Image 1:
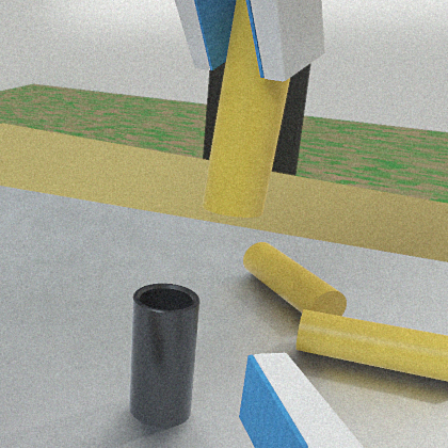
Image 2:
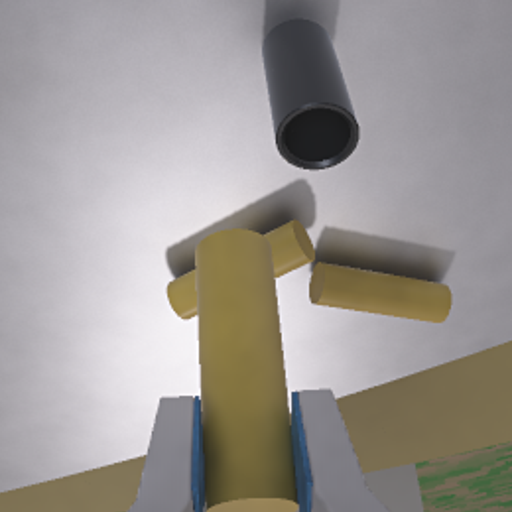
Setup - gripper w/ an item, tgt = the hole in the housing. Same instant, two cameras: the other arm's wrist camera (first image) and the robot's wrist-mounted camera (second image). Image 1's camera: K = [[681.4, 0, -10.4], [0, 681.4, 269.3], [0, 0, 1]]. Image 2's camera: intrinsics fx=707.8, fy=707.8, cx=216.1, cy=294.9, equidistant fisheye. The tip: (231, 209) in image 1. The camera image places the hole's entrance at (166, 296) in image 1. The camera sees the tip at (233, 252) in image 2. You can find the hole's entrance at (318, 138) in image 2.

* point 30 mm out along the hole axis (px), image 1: (171, 207)
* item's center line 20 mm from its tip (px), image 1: (245, 135)
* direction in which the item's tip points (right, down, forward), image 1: [-0.06, 0.94, 0.34]
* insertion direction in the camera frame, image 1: [0.05, 0.91, 0.41]
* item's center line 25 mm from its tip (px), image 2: (241, 360)
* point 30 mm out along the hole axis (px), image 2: (336, 223)
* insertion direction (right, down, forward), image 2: [-0.03, -0.76, 0.65]
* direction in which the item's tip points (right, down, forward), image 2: [-0.05, -0.84, 0.54]
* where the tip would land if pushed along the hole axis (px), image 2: (226, 147)
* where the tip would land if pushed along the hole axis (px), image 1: (220, 324)

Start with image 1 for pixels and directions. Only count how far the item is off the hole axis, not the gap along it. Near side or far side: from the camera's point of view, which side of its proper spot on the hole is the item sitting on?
Near side

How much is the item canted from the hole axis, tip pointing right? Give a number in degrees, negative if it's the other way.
-5

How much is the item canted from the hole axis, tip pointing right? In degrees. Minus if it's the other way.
-5

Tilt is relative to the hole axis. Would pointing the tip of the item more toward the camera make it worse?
Yes

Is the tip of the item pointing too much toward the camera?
Yes

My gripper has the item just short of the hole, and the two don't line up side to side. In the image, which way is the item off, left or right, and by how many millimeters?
Right, 17 mm

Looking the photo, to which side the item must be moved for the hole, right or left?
Left
